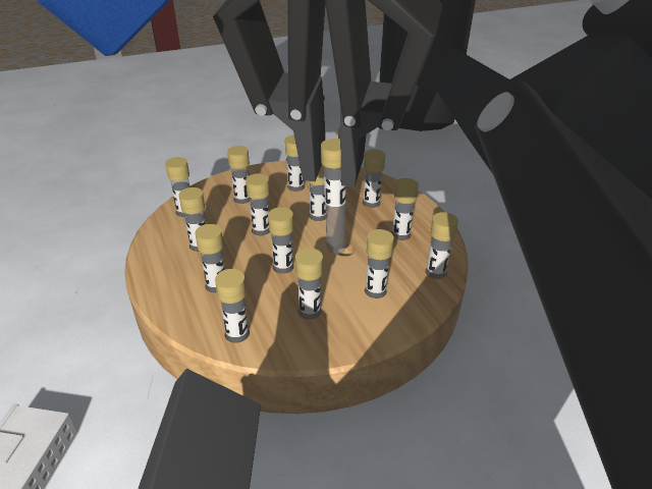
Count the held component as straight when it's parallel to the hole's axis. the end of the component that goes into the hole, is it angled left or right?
right
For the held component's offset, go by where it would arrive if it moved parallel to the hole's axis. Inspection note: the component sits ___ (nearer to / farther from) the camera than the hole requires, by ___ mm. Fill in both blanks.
Nearer to, 11.1 mm
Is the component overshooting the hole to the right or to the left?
left
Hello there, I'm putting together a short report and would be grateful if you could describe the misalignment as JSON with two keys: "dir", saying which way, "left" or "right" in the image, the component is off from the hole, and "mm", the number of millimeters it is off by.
{"dir": "left", "mm": 4.3}
